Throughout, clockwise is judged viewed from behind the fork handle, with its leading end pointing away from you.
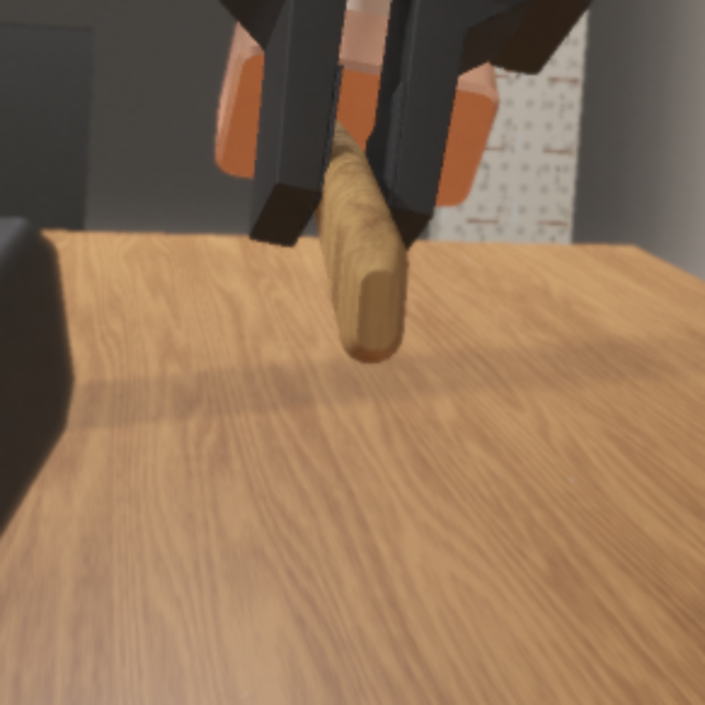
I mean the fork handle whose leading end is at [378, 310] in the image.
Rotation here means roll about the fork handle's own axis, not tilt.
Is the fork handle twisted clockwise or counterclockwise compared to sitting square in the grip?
Clockwise
